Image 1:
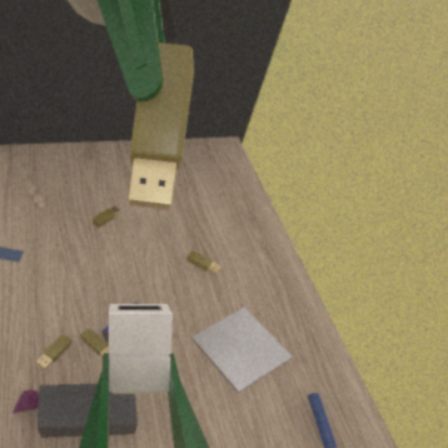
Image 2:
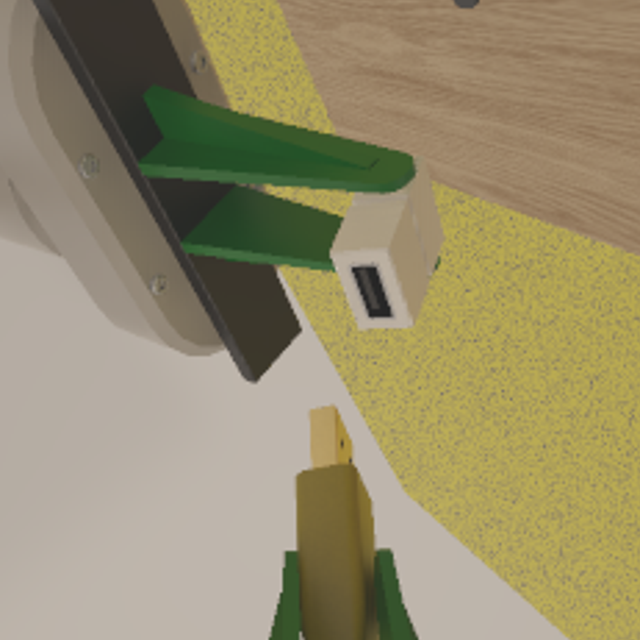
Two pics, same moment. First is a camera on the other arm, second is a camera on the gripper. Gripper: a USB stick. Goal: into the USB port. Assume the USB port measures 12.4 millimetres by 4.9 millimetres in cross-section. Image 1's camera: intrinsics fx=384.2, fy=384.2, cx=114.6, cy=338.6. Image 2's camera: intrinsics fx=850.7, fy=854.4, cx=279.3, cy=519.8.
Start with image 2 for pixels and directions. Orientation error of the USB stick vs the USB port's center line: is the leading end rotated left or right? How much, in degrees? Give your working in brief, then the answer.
Leading end at [331, 426]
30 mm back along its center line: [339, 589]
If it were straight, that would be at [274, 579]
The difference has a component of 64.6 px right
At about 6.59 px/mm, that's 64.6 / 6.59 = 9.8 mm
Its back end leans asin(9.8 / 30) = 19° that way, so its leading end points left
Answer: left, 19 deg

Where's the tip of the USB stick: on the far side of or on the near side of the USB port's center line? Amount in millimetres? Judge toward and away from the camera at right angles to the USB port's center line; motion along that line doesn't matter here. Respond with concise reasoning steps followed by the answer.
Image 2: leading end at [331, 426], USB port at [372, 292]
Image 1: leading end at [149, 205], USB port at [139, 308]
Let g be the gap along the axis, d the offset away from image 2's camera, and s the offset to the right in image 2
s ≈ 1.6 mm
In image 2 it looks 22.6 mm out along the axis: 0.72 g + 0.69 d = 22.6
In image 1 it looks 29.1 mm out along the axis: 0.97 g - 0.12 d + 0.23 s = 29.1
Solving: g = 29.8 mm, d = 1.6 mm
Answer: far side, 1.6 mm

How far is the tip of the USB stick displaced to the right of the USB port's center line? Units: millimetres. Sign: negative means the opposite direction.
1.6

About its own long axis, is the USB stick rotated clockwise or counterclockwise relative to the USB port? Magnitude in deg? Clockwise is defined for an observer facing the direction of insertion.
clockwise, 4 deg

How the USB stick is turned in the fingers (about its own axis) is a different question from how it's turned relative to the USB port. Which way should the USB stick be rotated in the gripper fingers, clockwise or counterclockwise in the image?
Clockwise

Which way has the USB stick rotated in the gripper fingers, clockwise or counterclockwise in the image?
Counterclockwise

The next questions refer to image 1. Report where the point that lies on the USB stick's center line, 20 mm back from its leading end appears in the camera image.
[158, 134]

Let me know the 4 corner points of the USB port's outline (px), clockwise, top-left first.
[119, 306], [158, 306], [160, 310], [119, 310]

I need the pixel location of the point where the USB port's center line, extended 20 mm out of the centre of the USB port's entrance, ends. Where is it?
[141, 241]

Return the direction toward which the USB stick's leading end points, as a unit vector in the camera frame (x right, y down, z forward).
[-0.13, 0.99, 0.03]

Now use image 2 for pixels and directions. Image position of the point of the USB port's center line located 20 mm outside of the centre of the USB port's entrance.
[341, 373]

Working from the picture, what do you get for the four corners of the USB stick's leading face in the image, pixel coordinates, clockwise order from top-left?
[308, 408], [335, 403], [352, 443], [327, 447]

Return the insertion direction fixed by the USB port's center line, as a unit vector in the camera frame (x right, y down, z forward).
[0.32, -0.82, 0.47]

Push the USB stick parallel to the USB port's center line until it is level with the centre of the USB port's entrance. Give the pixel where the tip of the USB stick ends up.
[378, 301]

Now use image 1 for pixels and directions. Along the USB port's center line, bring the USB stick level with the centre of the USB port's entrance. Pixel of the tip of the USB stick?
[146, 307]
